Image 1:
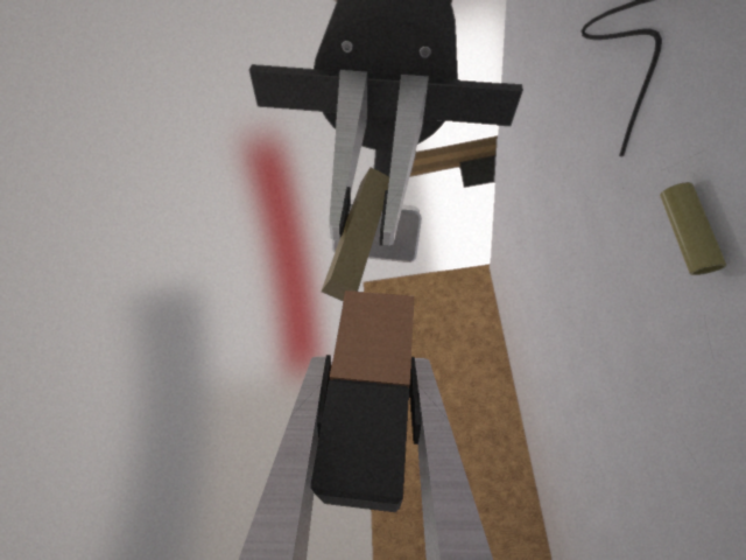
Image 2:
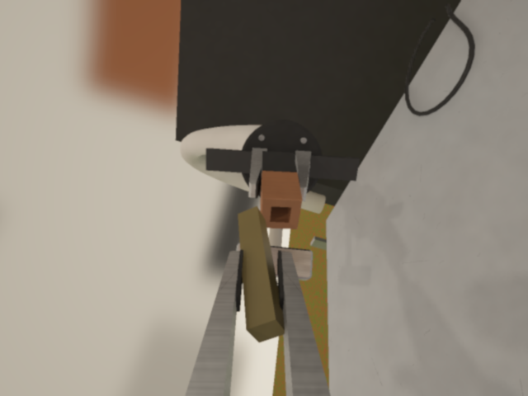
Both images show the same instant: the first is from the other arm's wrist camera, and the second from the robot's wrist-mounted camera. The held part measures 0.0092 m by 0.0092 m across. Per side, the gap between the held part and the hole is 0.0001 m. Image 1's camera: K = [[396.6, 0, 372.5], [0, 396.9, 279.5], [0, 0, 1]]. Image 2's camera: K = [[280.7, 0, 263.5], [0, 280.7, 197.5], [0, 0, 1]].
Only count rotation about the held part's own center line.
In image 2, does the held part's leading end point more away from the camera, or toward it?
away
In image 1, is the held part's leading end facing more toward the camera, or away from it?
toward
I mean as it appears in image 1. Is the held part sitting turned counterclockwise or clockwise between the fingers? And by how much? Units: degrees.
24 degrees clockwise
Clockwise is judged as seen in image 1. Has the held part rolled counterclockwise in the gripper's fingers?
no
